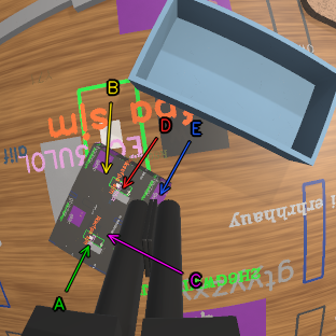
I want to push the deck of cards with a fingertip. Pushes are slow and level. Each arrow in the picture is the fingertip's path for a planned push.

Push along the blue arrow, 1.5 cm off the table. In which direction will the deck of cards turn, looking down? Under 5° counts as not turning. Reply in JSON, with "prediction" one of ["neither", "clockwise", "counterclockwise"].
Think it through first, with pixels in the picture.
The push goes from (189, 141) to (161, 193).
In the picture, it goes mostly down.
The center of mass is at (107, 213).
The push's line passes right of the center of mass.
Pushing down, right of the center of mass, turns it clockwise.
Answer: {"prediction": "clockwise"}
